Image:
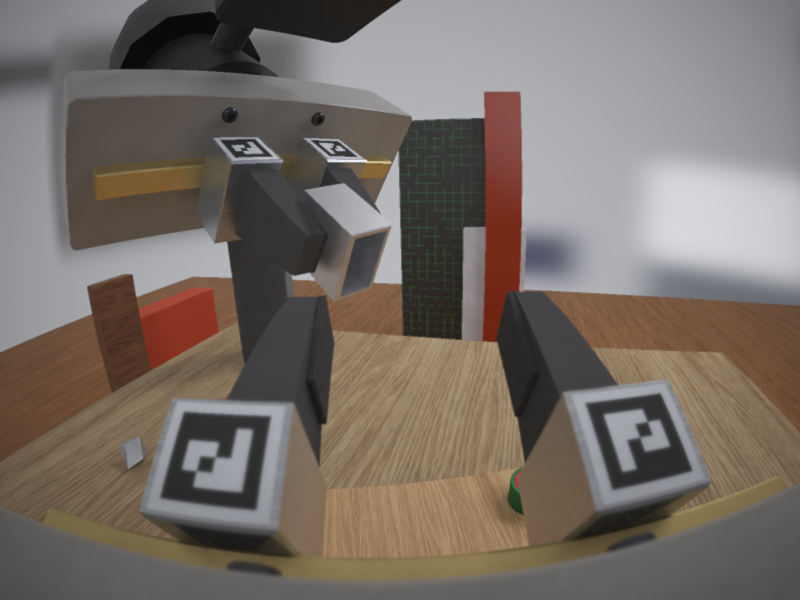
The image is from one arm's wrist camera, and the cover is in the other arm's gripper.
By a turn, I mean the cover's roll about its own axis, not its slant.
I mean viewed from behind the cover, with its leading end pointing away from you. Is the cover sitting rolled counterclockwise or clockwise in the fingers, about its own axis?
Clockwise
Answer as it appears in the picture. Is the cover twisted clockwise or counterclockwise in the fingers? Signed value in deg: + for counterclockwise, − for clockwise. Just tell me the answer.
7.2
